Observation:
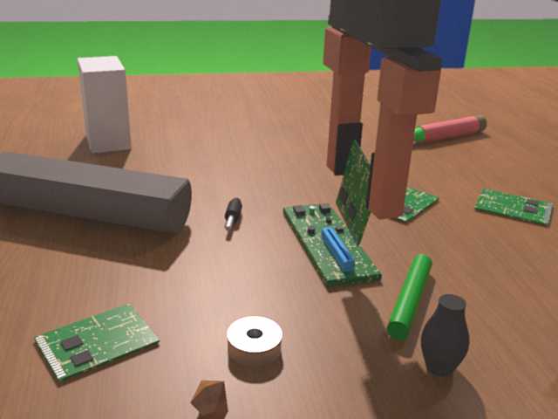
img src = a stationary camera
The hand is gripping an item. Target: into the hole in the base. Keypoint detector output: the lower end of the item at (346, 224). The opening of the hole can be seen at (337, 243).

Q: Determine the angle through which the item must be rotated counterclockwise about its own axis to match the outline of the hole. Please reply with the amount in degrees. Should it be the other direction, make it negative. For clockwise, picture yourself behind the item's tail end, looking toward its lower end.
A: -3

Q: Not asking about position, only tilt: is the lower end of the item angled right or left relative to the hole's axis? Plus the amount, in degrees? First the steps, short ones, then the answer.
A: Lower end at (346, 224)
50 mm back along its center line: (365, 165)
If it were straight, that would be at (353, 150)
The difference has a component of 12.6 px right
At about 1.72 px/mm, that's 12.6 / 1.72 = 7.3 mm
Its tail end leans asin(7.3 / 50) = 8° that way, so its lower end points left
Answer: 8° left

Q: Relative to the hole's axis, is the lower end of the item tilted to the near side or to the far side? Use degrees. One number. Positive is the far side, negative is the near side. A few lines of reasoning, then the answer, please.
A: If it were straight, the item would be seen about 62° from end-on
It's seen about 46° from end-on
Its tail end leans 62 - 46 = 16° to the near side, so its lower end points to the far side
Answer: 16
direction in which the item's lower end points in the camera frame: [-0.14, 0.70, 0.70]

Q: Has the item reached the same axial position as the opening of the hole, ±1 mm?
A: no
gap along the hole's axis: 13.8 mm
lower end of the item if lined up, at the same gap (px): (339, 224)
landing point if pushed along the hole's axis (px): (345, 243)
